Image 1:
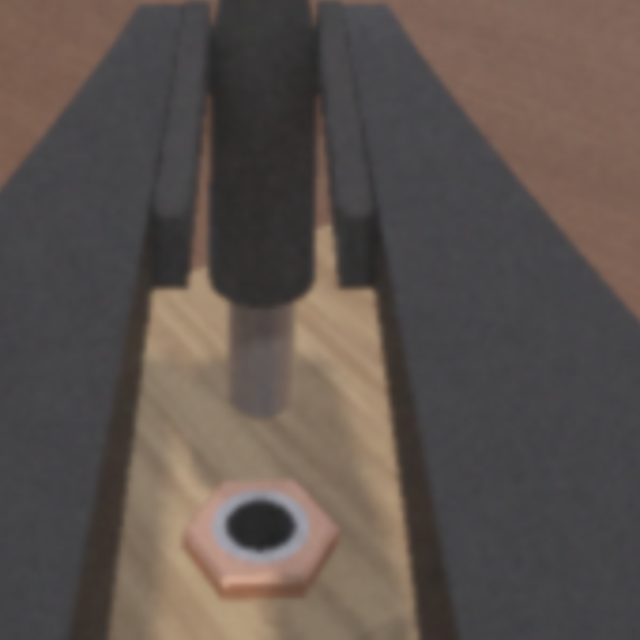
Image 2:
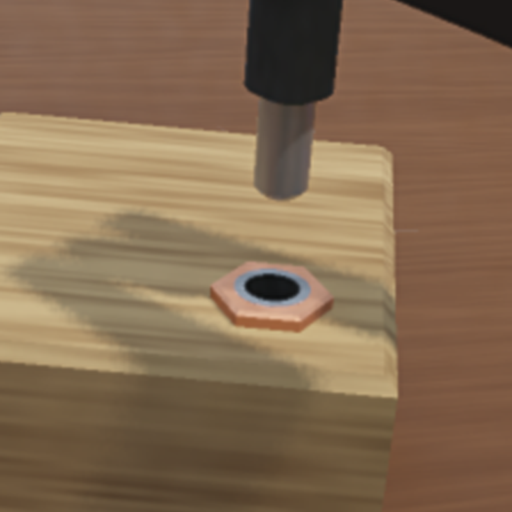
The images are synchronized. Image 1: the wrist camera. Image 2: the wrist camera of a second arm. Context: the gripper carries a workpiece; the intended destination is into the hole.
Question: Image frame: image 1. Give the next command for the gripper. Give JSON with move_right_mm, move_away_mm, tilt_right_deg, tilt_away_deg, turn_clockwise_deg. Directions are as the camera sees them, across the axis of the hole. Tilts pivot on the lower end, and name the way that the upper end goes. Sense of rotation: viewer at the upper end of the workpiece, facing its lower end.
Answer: {"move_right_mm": 0.0, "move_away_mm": 0.0, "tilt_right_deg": 0, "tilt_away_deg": 0, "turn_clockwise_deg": 0}
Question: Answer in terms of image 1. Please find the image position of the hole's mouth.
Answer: (260, 525)
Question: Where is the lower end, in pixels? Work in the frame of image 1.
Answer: (260, 404)
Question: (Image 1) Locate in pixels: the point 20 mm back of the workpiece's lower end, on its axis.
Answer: (262, 170)
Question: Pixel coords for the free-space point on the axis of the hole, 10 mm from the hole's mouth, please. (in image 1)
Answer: (260, 413)
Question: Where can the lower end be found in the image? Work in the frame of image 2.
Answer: (280, 192)
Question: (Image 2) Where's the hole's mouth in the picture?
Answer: (272, 287)
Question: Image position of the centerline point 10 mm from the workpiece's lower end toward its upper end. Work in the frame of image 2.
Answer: (288, 96)
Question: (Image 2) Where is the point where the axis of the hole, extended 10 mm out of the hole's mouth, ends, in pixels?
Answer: (279, 199)
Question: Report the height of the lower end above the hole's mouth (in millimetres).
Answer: 11
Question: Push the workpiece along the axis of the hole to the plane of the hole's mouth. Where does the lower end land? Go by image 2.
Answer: (272, 287)
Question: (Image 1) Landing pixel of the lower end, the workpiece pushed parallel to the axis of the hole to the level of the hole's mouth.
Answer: (260, 525)
